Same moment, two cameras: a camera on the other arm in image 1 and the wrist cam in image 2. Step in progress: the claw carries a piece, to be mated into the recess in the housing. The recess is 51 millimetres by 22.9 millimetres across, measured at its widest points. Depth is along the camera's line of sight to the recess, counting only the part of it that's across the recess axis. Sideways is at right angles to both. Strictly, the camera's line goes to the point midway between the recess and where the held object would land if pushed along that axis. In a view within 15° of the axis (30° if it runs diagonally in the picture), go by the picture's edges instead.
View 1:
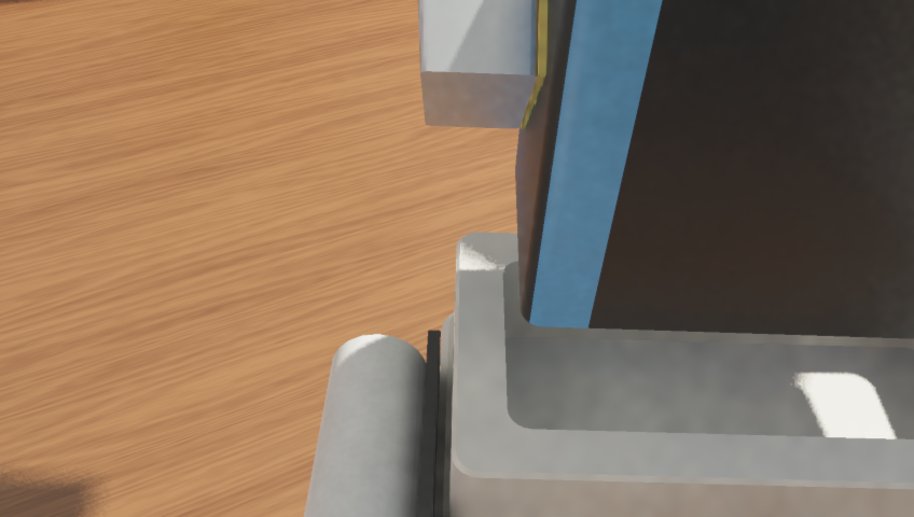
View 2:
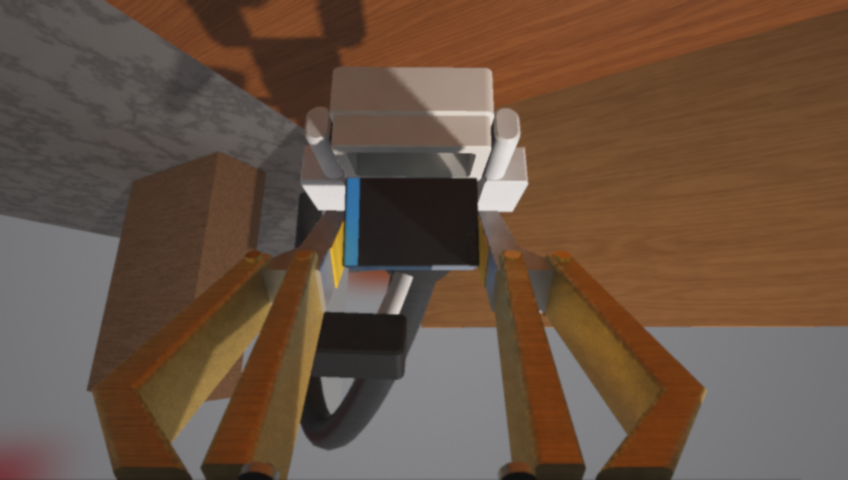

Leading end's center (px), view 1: (779, 245)
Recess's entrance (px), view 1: (758, 343)
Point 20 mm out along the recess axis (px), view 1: (816, 183)
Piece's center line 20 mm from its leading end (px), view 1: (855, 71)
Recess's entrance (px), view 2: (412, 165)
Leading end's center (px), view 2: (412, 185)
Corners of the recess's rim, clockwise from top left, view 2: (345, 152), (477, 153), (469, 177), (356, 176)
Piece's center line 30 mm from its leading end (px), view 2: (411, 259)
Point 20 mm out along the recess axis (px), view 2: (411, 211)
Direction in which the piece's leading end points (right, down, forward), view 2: [0.00, -0.99, 0.14]
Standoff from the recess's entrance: 10.3 mm
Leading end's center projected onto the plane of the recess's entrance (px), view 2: (412, 162)
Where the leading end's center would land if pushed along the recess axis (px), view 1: (752, 320)
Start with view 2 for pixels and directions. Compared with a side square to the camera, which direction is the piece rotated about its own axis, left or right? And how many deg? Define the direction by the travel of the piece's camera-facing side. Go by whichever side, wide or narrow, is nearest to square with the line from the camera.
Left, 2°
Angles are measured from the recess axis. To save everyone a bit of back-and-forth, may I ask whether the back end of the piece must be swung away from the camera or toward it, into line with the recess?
Toward
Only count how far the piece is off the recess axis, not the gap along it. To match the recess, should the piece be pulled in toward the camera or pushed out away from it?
Pushed out
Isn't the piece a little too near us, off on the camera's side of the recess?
Yes
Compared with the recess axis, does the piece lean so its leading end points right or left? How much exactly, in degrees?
Left, 1°
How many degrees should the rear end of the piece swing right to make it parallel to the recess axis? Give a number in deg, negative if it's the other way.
-1
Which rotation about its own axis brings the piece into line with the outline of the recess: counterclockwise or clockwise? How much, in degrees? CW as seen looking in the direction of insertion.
0°
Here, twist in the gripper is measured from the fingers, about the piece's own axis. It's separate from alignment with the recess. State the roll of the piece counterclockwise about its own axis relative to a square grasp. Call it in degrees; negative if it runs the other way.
0
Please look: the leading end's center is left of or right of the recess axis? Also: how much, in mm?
Right, 0.1 mm
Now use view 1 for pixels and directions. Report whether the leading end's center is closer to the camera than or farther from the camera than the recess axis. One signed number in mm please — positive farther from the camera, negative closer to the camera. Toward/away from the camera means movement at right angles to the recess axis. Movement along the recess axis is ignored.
3.0
